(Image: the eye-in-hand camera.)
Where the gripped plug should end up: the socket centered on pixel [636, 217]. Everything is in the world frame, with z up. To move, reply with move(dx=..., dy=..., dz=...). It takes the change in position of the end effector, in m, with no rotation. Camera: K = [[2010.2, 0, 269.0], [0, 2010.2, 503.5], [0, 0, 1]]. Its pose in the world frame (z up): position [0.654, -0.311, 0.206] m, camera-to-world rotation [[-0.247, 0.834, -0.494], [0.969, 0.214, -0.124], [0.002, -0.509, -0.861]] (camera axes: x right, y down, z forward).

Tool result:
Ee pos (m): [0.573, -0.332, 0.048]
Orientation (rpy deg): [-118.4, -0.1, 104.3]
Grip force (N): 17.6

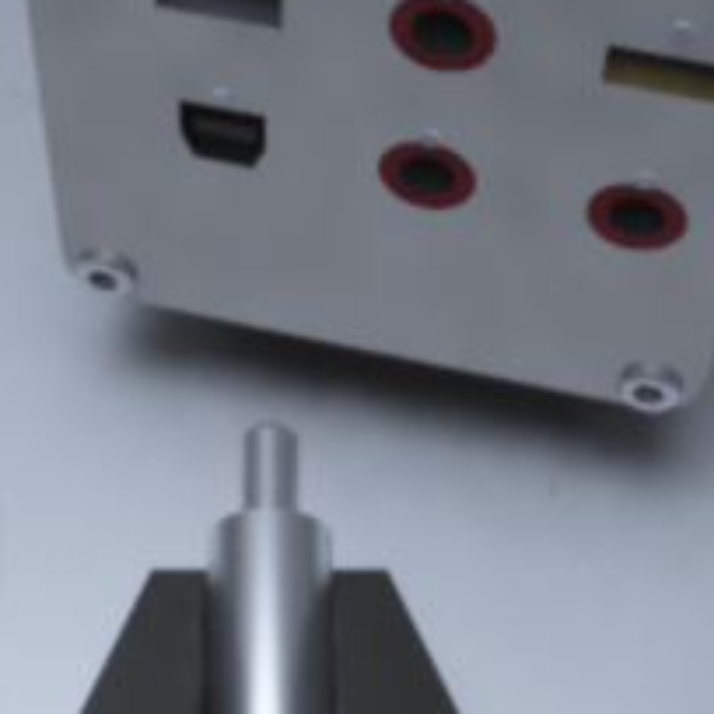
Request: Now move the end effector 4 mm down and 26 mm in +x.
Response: move(dx=0.026, dy=0.000, dz=-0.004)
